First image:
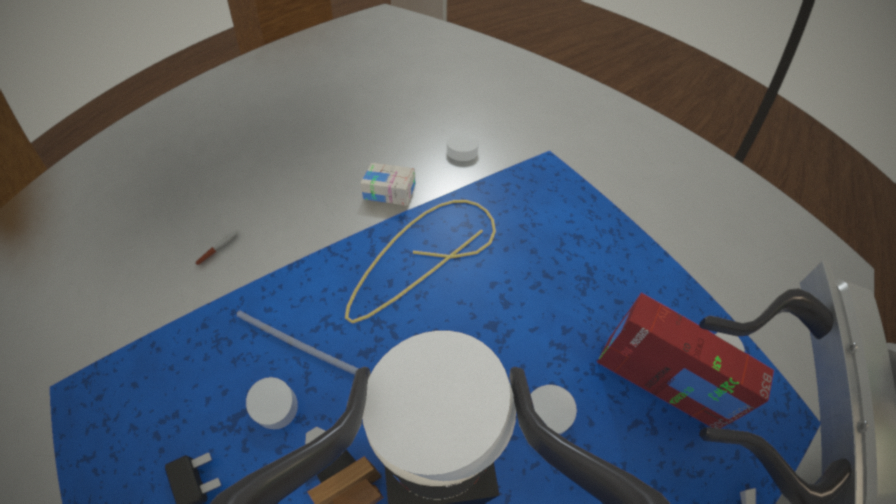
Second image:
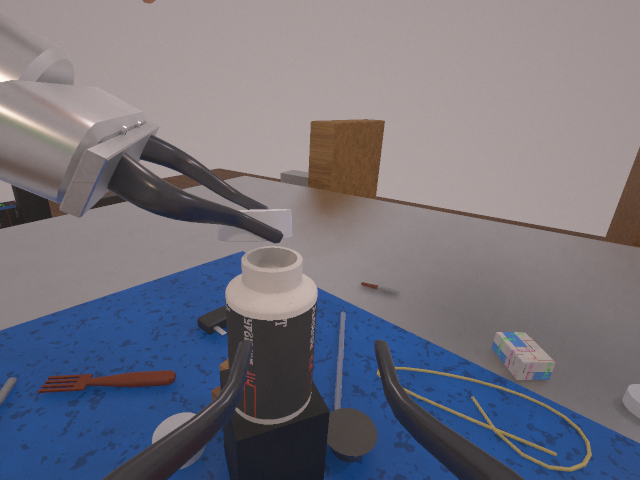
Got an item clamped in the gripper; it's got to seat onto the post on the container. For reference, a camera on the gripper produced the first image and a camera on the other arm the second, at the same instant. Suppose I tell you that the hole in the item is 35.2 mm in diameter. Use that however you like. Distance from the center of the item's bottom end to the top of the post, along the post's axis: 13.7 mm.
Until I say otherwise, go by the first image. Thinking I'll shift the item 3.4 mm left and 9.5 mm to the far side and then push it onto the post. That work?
No. Swing the item's top 15.5 degrees right, pivoting on its leading end. Then make that move, and guide it straight on.
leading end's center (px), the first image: (447,414)
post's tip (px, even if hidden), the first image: (435,397)
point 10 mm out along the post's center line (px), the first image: (435,387)
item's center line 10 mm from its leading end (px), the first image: (437,403)
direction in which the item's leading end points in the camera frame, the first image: [0.27, 0.61, 0.75]
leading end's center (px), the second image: (255,237)
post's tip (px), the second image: (272,257)
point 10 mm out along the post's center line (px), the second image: (272,240)
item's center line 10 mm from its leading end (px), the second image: (255,218)
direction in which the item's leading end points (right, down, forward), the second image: [0.02, 0.99, 0.11]
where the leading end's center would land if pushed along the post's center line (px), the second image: (256,261)
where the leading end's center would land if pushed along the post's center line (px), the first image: (446,425)
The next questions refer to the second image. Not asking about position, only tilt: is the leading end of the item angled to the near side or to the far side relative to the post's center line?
near side
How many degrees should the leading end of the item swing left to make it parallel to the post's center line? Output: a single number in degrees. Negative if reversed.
2.0
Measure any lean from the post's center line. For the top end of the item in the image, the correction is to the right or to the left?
right
